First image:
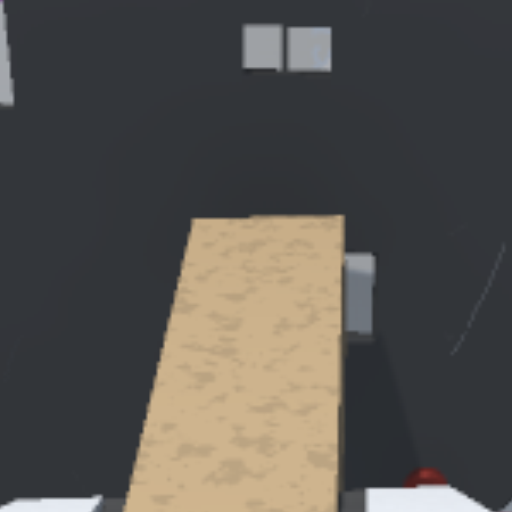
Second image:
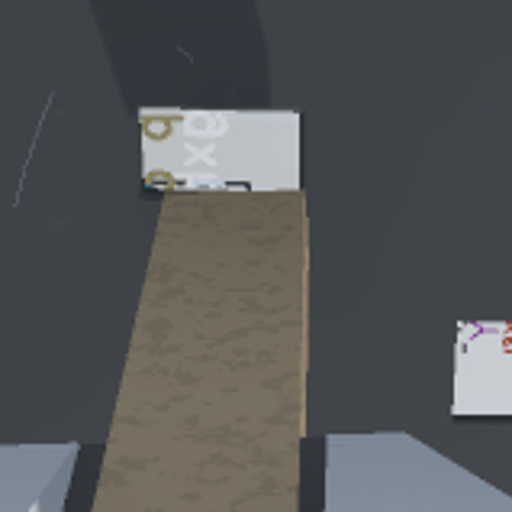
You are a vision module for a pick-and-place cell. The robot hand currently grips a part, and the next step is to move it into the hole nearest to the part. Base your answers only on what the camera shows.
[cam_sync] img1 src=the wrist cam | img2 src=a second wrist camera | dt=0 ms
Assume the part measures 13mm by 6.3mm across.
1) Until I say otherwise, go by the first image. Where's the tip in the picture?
(271, 251)

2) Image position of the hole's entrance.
(292, 297)

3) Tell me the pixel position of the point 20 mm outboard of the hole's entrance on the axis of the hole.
(283, 391)

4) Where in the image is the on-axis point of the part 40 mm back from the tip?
(245, 461)

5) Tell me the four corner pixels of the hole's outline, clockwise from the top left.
(208, 253), (373, 257), (372, 340), (212, 337)

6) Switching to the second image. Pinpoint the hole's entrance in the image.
(220, 155)

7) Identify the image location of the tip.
(237, 223)

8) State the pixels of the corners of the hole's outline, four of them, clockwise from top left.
(137, 109), (299, 114), (299, 198), (142, 195)

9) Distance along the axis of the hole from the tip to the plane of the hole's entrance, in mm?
3 mm

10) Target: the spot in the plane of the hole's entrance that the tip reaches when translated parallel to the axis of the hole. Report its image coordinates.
(239, 211)

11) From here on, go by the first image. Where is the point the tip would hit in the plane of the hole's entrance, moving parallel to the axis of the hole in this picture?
(272, 239)

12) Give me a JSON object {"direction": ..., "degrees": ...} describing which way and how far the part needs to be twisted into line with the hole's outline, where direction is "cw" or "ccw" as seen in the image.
{"direction": "cw", "degrees": 3}

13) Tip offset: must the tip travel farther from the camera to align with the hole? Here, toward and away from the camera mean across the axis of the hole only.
Yes

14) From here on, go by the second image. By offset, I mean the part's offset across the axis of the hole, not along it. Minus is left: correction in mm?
-2 mm

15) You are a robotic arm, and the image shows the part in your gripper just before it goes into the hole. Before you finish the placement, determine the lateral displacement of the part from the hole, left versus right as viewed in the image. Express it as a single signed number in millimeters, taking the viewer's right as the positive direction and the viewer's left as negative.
+2 mm
